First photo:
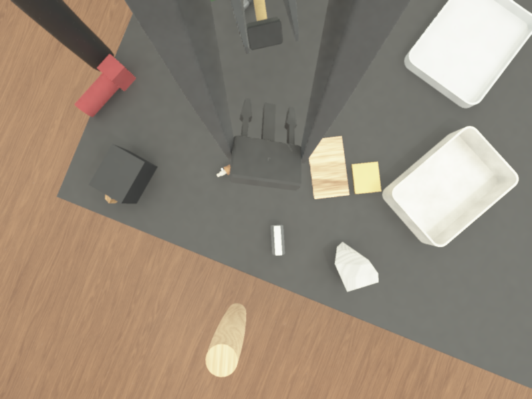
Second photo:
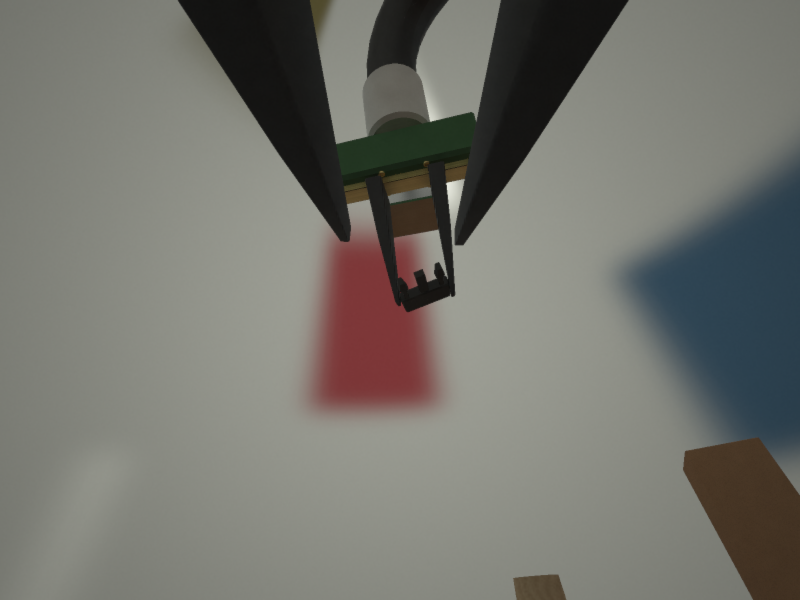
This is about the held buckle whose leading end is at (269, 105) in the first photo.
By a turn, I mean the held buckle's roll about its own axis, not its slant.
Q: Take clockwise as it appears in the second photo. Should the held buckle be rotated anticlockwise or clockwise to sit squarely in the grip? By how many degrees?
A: Clockwise, 12 degrees
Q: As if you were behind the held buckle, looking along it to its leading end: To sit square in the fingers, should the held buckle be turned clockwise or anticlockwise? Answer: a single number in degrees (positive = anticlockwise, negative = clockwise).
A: 12
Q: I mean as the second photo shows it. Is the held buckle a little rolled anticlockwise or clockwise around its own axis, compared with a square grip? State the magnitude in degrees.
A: Anticlockwise, 12 degrees
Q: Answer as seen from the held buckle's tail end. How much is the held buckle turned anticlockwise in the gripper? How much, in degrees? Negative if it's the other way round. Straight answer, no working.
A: -12
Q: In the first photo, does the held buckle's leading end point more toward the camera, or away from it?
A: Away
